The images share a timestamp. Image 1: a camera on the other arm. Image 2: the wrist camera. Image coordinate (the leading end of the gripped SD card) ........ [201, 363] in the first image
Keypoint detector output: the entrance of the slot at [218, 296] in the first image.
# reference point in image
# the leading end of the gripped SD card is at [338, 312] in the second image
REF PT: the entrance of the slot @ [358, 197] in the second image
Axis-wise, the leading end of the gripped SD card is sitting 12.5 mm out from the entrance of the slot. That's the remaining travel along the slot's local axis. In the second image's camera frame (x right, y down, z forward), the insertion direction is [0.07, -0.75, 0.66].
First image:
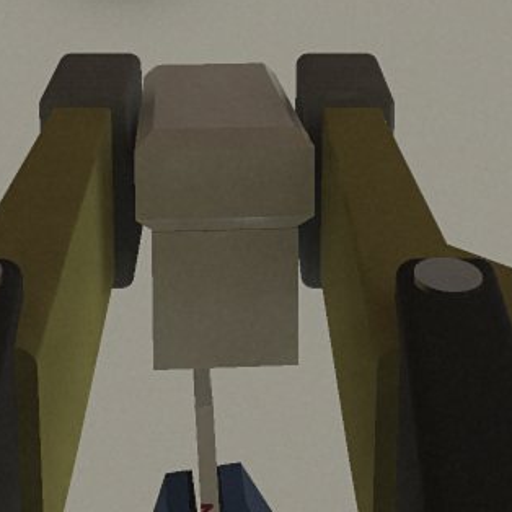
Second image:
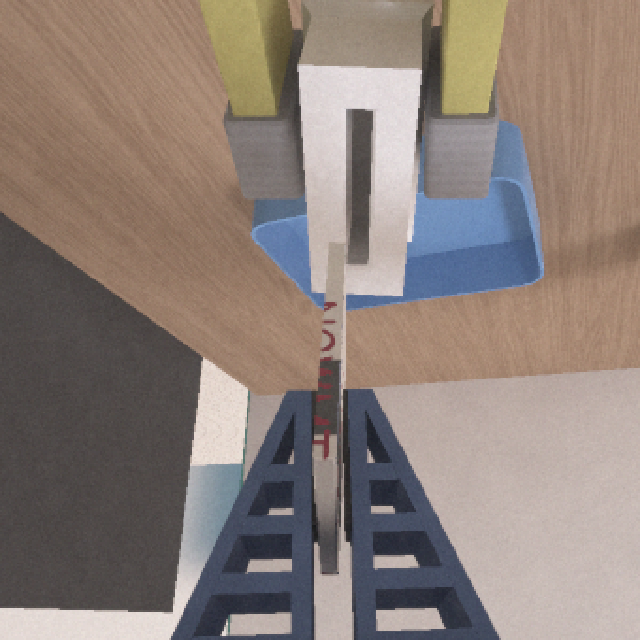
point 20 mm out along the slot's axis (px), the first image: [219, 463]
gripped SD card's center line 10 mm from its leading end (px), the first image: [205, 441]
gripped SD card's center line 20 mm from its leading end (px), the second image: [332, 430]
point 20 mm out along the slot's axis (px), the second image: [347, 298]
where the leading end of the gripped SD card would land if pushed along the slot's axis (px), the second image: [345, 253]
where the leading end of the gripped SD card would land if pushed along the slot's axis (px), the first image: [200, 265]
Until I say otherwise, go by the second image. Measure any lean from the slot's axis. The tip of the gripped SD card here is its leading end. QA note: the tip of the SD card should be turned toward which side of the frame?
Right
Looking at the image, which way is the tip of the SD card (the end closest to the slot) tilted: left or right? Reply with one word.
left
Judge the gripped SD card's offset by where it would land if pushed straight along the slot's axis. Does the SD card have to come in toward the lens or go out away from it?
in
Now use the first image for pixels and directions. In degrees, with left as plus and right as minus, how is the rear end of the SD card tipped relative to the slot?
-2.7°
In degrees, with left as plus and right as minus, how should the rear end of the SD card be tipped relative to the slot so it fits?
+2.7°
